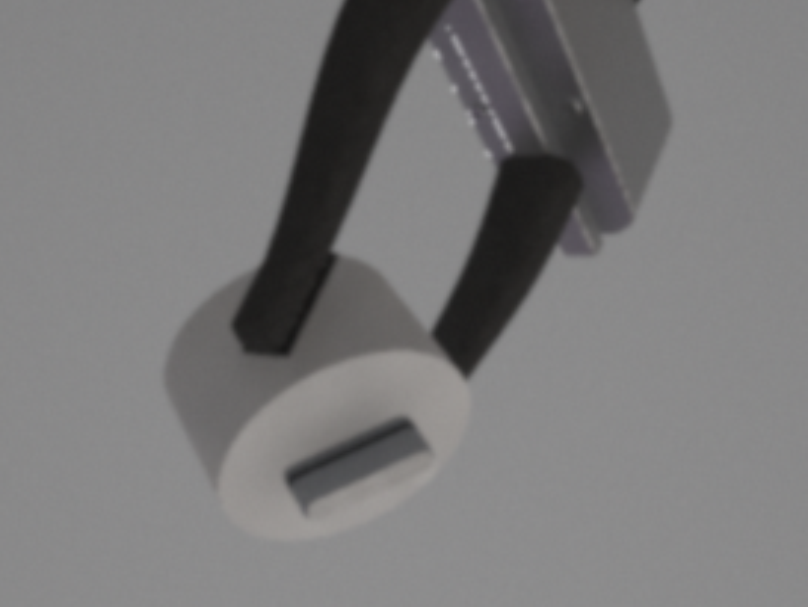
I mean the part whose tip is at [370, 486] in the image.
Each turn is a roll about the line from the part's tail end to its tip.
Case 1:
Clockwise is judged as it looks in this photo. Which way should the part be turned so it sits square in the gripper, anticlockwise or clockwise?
Anticlockwise

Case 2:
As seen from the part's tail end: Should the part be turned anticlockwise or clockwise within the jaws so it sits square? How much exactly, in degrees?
19 degrees clockwise
